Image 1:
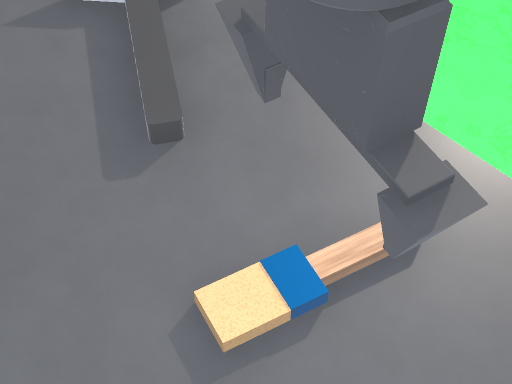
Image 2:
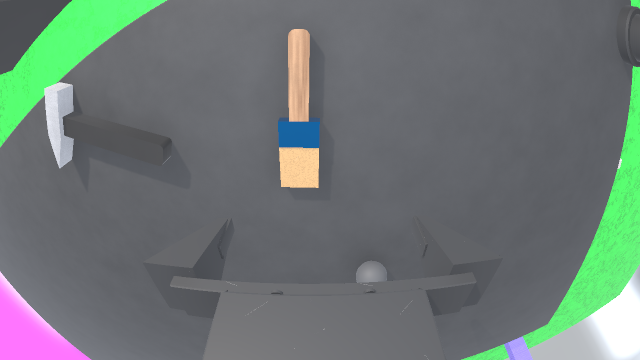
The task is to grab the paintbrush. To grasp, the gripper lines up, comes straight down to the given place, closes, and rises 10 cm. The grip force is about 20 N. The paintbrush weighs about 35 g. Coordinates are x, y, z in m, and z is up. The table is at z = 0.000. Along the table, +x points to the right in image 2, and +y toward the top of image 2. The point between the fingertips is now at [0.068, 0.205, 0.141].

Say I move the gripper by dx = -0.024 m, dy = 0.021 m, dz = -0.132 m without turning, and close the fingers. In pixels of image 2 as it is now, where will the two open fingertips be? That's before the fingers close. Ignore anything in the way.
[243, 116] and [348, 113]

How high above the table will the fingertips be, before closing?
0.009 m

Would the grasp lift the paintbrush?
Yes.

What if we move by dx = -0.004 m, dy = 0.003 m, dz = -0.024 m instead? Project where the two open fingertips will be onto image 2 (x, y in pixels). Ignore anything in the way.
[236, 195] and [395, 193]

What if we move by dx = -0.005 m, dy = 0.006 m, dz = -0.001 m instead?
[222, 213] and [403, 212]

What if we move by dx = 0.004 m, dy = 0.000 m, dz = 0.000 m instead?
[240, 224] and [418, 221]

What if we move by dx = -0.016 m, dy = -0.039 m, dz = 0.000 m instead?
[222, 269] and [375, 270]

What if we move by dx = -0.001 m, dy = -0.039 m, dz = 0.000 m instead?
[244, 270] and [398, 269]

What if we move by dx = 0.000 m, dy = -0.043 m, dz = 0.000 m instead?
[246, 275] and [397, 273]

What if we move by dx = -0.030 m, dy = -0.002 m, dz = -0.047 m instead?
[210, 183] and [349, 181]

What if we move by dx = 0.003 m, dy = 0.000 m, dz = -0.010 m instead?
[243, 213] and [412, 210]
